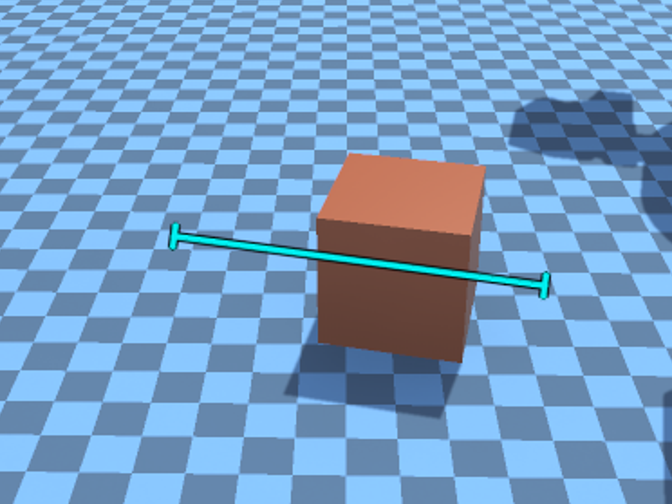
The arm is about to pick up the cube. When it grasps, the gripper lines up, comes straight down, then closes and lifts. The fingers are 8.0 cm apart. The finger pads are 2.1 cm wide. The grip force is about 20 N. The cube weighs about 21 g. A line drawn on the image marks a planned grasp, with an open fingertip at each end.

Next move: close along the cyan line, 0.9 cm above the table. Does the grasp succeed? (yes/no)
yes
